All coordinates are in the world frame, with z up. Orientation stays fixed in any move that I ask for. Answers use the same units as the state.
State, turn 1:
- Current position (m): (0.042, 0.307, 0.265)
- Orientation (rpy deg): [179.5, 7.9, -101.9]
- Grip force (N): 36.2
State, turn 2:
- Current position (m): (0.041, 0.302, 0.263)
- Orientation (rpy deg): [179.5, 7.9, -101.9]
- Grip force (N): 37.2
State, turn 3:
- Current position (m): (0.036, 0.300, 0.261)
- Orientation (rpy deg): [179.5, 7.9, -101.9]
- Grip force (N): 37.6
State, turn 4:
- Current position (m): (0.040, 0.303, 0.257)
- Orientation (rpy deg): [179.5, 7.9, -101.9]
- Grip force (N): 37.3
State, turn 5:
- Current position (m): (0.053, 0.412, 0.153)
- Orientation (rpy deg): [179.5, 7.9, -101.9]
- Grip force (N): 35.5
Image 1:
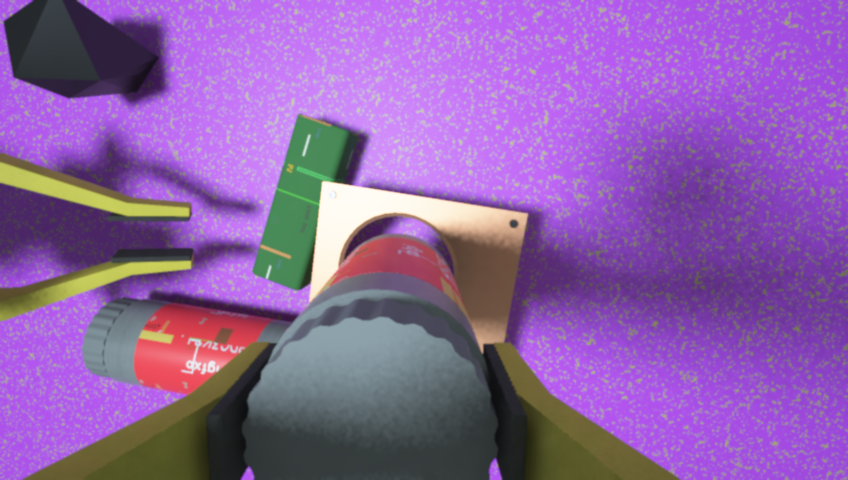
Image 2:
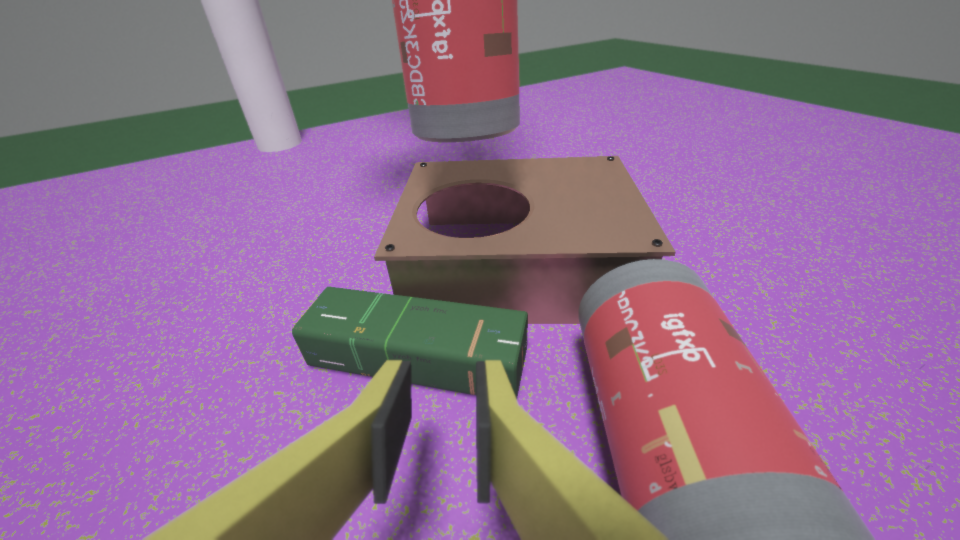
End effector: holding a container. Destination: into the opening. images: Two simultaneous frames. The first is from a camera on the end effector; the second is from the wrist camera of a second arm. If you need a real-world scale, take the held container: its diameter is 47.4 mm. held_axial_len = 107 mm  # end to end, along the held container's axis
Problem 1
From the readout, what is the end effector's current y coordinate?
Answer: 0.412 m
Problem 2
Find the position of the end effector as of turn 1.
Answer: (0.042, 0.307, 0.265)
